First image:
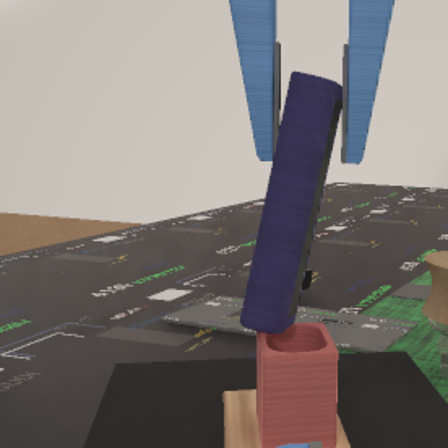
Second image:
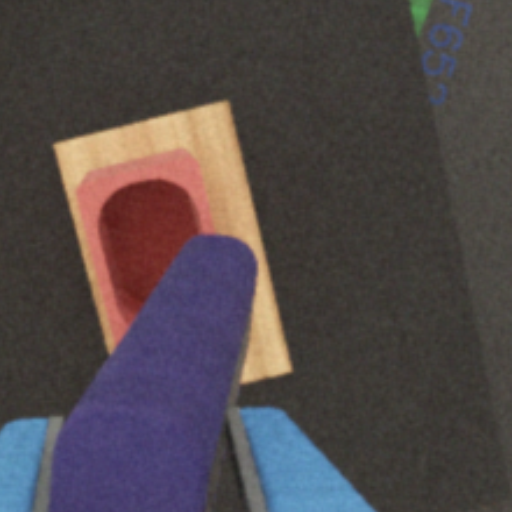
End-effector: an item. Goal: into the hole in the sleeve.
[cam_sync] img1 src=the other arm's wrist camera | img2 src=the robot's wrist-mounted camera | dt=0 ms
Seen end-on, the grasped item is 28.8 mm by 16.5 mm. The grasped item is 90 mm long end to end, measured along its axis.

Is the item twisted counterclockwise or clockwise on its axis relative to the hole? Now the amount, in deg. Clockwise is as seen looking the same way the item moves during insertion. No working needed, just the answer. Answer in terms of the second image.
20 degrees clockwise

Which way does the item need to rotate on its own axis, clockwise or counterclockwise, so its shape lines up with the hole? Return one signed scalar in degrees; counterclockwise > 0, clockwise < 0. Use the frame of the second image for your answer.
20

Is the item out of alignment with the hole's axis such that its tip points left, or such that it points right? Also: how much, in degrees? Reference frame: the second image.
11 degrees right

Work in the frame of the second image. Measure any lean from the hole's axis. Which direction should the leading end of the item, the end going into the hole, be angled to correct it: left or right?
left

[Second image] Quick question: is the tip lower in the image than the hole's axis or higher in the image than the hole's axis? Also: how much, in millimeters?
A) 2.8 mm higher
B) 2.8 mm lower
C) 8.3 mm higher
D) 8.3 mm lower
D

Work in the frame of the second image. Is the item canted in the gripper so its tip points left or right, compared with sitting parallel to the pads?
Right

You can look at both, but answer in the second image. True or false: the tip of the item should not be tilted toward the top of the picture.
True

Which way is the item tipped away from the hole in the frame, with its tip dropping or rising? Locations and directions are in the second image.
rising

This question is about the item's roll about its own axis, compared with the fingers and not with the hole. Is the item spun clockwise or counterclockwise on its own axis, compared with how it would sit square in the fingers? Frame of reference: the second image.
Clockwise
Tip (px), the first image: (267, 323)
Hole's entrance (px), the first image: (295, 337)
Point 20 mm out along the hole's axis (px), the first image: (295, 283)
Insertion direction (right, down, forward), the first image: [-0.04, 0.98, 0.21]
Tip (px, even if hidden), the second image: (213, 302)
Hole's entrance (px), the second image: (157, 259)
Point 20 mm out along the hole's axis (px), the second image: (160, 279)
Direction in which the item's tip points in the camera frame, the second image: [0.19, -0.18, 0.97]
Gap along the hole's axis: 2.6 mm
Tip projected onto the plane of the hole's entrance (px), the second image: (212, 299)
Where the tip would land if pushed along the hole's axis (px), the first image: (267, 330)
